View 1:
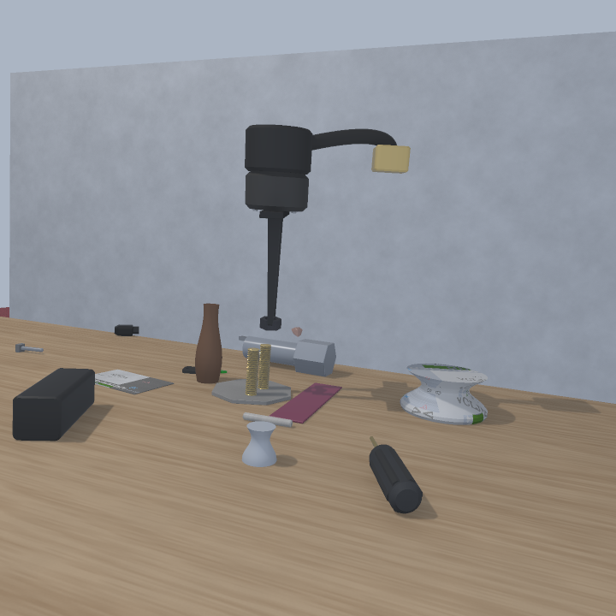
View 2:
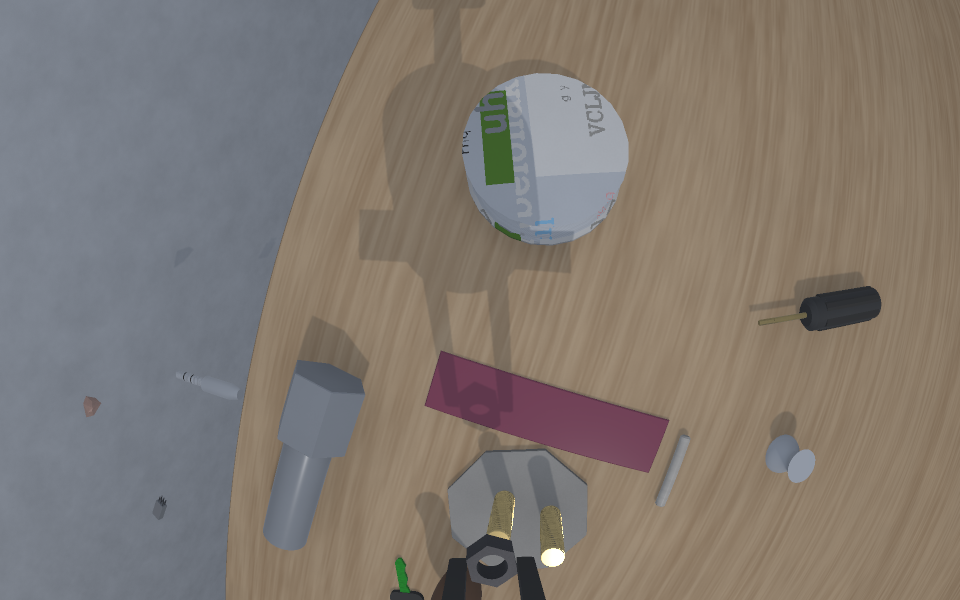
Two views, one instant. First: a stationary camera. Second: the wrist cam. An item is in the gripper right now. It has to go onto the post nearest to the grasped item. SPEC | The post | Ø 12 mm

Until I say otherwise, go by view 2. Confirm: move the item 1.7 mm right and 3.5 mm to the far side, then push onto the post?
Not yet. Tilt the item's back end 8° left, pivoting on its leading end. Then make that move, and guide it straight on.
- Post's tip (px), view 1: (265, 344)
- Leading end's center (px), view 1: (270, 328)
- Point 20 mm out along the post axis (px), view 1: (266, 325)
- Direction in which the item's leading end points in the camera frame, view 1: [-0.08, 0.97, 0.24]
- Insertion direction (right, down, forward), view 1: [-0.07, 0.99, 0.11]
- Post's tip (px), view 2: (497, 540)
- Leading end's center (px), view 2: (491, 554)
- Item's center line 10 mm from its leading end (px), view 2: (492, 567)
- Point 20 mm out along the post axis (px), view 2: (493, 564)
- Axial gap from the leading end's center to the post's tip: 17.6 mm
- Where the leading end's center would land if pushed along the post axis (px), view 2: (495, 534)
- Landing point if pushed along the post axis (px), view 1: (269, 344)
